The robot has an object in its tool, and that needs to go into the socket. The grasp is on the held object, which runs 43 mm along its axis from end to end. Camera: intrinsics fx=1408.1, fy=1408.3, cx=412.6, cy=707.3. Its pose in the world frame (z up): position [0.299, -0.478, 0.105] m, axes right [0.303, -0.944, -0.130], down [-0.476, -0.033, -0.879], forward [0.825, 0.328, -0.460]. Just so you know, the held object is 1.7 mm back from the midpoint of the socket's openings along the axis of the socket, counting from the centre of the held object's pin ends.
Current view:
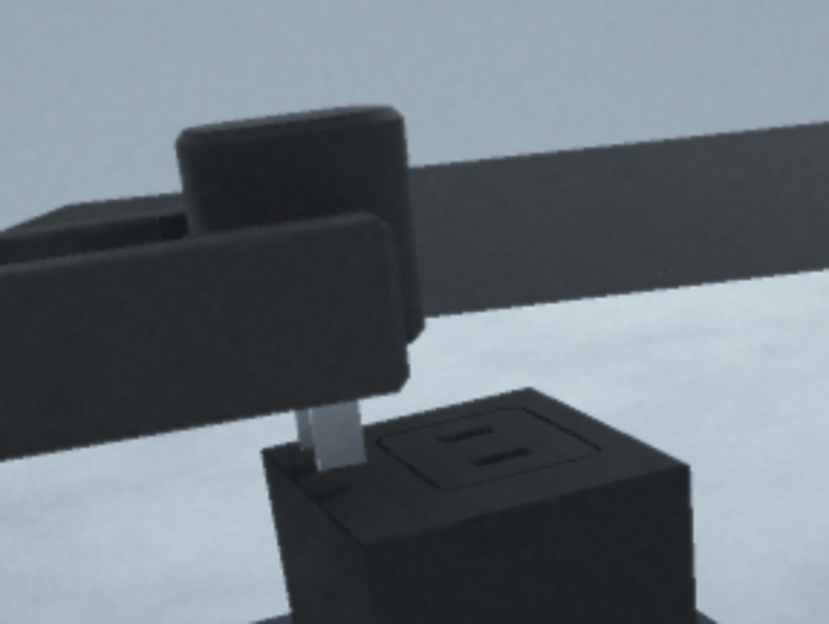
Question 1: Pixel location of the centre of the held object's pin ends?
(332, 456)

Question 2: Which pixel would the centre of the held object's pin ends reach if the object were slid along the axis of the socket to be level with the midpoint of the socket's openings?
(334, 469)

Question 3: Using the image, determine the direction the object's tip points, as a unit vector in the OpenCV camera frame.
[0.11, 0.90, 0.43]

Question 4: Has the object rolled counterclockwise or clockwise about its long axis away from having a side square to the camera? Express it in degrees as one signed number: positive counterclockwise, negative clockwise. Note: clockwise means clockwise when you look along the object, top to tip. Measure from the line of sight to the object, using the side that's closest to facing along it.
10

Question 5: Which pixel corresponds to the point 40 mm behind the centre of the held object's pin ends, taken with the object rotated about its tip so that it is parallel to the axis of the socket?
(281, 142)

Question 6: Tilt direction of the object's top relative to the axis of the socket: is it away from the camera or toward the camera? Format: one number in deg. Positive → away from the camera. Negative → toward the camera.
2

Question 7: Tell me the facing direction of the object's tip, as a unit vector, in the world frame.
[-0.04, 0.01, -1.00]

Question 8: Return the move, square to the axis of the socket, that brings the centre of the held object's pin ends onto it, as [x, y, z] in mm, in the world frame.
[8.4, -18.8, 0.0]

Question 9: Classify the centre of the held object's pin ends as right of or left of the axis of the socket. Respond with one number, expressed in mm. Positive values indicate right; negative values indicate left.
-20.6

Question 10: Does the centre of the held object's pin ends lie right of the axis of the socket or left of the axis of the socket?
left

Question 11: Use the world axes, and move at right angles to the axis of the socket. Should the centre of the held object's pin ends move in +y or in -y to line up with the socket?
-y

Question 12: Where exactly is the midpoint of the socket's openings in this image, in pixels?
(483, 445)

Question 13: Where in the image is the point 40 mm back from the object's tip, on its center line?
(288, 141)

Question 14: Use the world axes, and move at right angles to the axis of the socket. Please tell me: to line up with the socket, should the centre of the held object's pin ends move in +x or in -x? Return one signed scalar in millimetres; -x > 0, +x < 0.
-8.4
